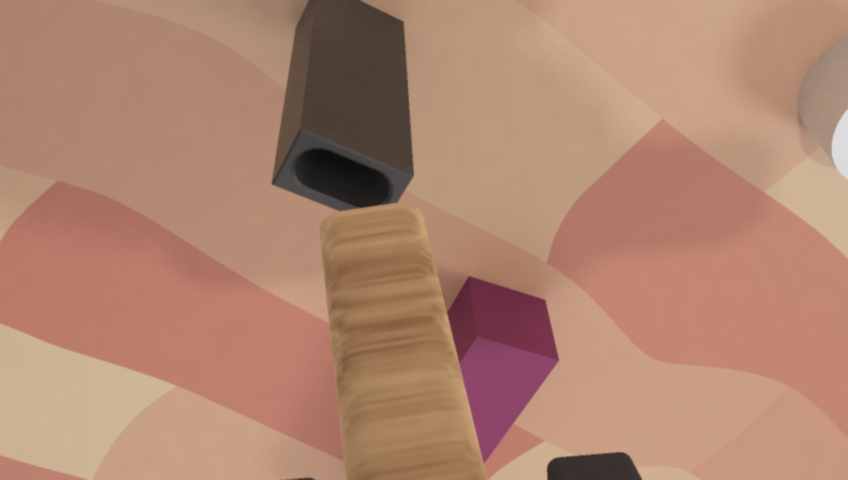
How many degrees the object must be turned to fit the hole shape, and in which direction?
32° clockwise

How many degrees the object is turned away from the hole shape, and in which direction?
32° counterclockwise

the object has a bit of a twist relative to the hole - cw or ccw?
ccw

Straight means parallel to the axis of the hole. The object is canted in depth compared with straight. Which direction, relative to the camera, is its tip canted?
Toward the camera

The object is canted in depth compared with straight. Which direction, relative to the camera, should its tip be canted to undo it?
Away from the camera

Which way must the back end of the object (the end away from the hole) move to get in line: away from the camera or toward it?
Toward it

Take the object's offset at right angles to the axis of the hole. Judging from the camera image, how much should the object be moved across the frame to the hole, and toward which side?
5 mm toward the left

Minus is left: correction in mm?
-5 mm

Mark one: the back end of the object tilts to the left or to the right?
right

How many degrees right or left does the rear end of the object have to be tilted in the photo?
7° left.
